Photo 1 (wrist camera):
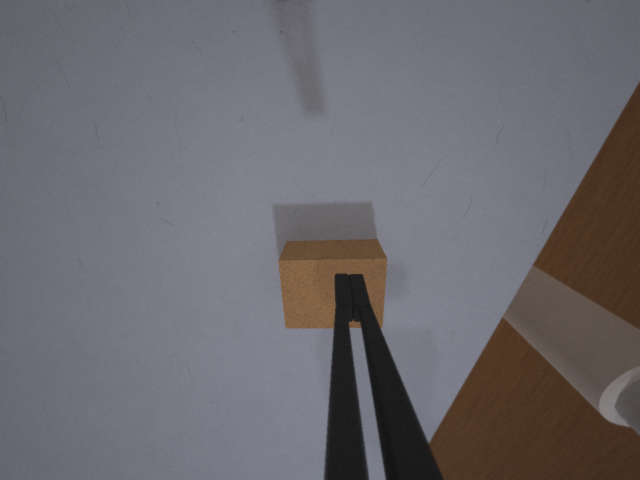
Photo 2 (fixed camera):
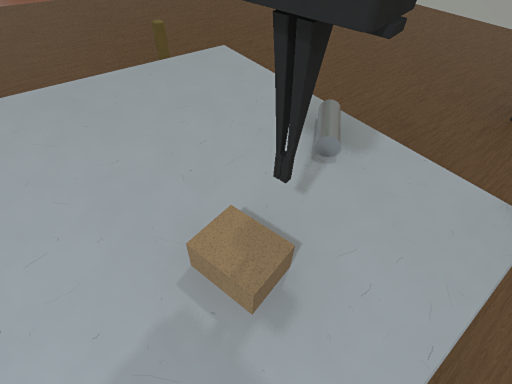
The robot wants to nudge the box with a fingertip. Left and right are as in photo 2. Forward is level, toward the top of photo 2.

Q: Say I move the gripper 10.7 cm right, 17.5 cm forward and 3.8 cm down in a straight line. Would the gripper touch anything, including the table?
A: No.
